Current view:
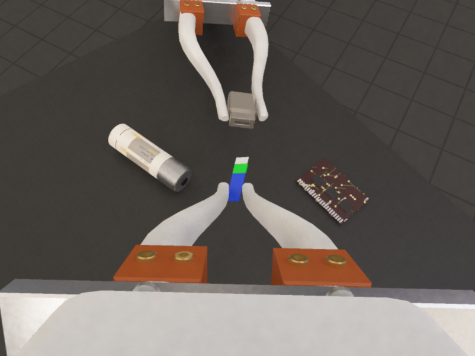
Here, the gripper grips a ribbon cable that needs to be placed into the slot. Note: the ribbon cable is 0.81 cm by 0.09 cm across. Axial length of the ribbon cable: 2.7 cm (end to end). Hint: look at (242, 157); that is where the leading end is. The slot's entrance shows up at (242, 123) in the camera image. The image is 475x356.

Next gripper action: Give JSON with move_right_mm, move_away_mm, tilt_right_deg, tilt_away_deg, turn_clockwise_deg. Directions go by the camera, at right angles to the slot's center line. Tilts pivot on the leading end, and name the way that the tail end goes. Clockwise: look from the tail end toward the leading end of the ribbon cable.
{"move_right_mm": 0.0, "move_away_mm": -1.4, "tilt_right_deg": 13, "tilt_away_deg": -13, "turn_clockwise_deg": 37}

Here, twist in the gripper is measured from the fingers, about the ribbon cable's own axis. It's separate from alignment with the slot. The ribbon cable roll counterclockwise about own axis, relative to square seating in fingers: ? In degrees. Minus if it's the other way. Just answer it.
+30.4
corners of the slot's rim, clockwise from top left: (234, 121), (250, 122), (249, 125), (234, 123)
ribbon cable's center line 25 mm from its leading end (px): (233, 198)
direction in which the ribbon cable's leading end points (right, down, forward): [0.23, -0.91, 0.36]

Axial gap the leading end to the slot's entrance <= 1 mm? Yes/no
no
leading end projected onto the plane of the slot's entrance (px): (242, 125)
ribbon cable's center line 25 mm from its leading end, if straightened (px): (243, 194)
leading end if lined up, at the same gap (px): (242, 156)
